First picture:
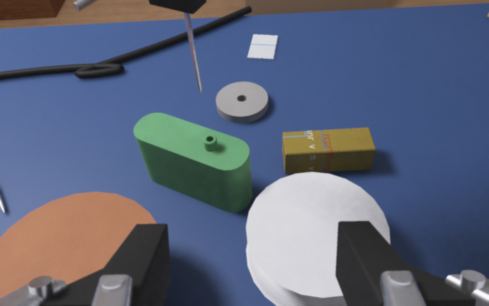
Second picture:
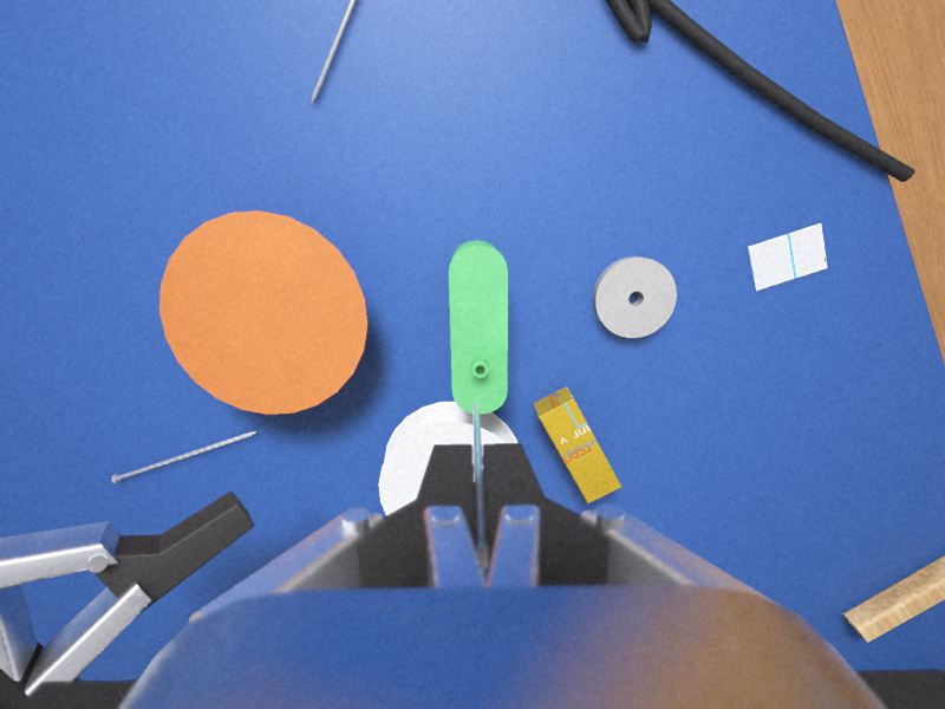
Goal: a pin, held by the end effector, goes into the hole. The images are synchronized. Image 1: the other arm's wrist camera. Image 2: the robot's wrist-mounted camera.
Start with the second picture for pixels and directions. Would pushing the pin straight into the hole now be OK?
Not yet. Move the pin 2.3 mm to the right and 0.8 mm toward the viewer. Then slide it straight in.
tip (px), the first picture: (200, 93)
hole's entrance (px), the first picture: (209, 138)
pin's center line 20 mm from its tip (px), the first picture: (194, 56)
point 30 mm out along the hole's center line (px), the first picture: (202, 93)
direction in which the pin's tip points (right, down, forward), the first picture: [0.05, 0.65, 0.76]
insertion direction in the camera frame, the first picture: [0.05, 0.66, 0.75]
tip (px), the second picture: (476, 401)
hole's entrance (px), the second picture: (480, 370)
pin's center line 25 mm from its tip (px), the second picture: (477, 433)
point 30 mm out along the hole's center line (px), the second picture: (482, 397)
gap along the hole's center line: 31.8 mm
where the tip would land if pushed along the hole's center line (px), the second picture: (474, 372)
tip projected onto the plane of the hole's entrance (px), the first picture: (209, 142)
